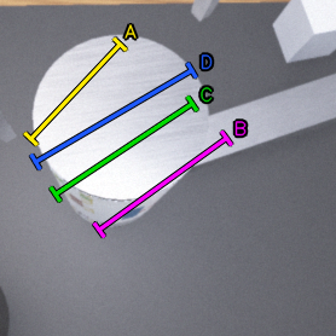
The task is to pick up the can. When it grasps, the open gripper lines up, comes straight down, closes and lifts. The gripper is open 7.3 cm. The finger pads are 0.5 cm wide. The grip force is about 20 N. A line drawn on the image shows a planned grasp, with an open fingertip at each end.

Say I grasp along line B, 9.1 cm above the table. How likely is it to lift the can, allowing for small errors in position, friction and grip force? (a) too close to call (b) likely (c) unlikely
c
